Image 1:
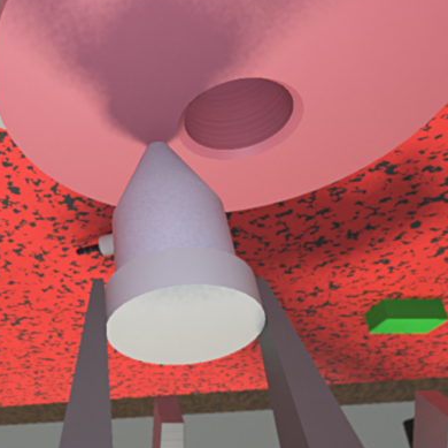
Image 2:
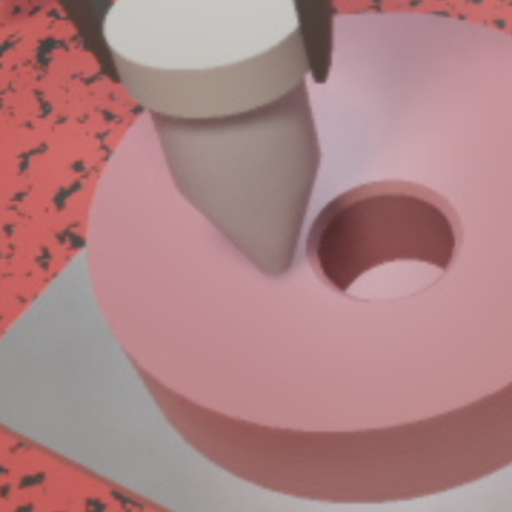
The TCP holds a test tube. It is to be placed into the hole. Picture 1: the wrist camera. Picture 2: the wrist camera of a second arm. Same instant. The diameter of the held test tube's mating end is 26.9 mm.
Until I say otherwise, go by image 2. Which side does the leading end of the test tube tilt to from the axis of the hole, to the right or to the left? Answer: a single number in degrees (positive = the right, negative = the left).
-3

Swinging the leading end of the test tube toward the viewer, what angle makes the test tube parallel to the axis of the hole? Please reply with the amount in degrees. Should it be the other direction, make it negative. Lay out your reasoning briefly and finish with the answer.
If it were straight, the test tube would be seen about 42° from end-on
It's seen about 50° from end-on
Its tail end leans 50 - 42 = 8° away from the viewer, so its leading end points toward the viewer
=> -8

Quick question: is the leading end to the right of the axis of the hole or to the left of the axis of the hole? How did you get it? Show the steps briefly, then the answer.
Leading end at (275,263), hole at (384,239)
Gap along the axis ≈ 2.6 mm
Pushed straight in, it lands at (278,271)
Its miss has a component of 111.5 px to the left
Scale that way ≈ 5.02 px/mm
Offset = 111.5 / 5.02 = 22.2 mm
=> left

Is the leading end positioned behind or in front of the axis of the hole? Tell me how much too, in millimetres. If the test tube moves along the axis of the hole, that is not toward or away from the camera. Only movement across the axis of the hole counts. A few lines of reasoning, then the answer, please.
Image 2: leading end at (275,263), hole at (384,239)
Image 1: leading end at (157,150), hole at (239,122)
Let g be the gap along the axis, d the offset away from image 2's camera, and s the offset to the right in image 2
s ≈ -22.2 mm
In image 2 it looks -0.1 mm out along the axis: 0.66 g + 0.75 d + 0.05 s = -0.1
In image 1 it looks 2.3 mm out along the axis: 0.77 g - 0.63 d + 0.01 s = 2.3
Solving: g = 2.5 mm, d = -0.9 mm
=> 0.9 mm in front

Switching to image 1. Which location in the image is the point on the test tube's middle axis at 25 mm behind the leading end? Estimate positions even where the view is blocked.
(168,221)

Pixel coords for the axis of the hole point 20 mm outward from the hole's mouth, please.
(252,185)

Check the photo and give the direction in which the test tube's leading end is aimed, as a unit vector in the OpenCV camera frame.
[-0.01, -0.74, 0.67]

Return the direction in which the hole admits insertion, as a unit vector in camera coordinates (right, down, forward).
[-0.01, -0.84, 0.55]

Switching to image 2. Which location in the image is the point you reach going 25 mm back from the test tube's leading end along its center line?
(246,159)

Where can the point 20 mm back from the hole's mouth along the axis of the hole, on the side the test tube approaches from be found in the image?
(367,169)

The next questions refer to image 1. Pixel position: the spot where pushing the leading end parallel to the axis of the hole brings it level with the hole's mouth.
(156,143)

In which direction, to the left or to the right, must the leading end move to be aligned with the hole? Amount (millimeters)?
22.1 mm right

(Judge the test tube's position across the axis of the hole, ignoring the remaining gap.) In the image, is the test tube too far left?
Yes

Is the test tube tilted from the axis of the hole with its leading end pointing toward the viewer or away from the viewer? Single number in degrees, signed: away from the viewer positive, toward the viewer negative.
9

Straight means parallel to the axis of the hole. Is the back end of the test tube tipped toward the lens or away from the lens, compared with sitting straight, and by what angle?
Toward the lens, 9°
